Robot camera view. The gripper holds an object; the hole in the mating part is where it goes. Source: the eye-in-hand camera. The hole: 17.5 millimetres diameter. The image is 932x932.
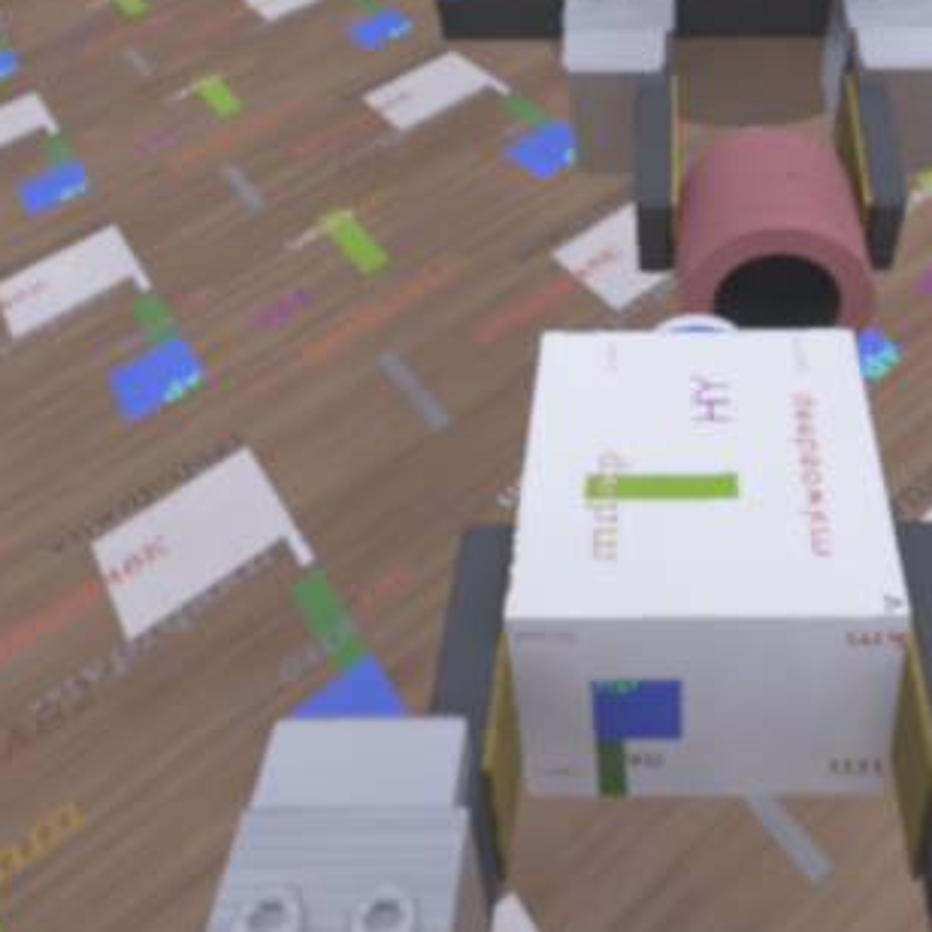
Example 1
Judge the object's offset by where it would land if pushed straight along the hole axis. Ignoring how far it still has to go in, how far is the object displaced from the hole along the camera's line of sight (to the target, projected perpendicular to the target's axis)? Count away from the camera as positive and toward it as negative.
+3.7 mm
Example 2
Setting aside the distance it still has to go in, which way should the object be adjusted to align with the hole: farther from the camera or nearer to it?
Nearer
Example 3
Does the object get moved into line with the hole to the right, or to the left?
right
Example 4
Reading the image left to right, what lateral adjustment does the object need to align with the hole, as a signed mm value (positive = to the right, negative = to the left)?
+11.4 mm
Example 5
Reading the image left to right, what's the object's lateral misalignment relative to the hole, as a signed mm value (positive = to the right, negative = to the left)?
-11.4 mm
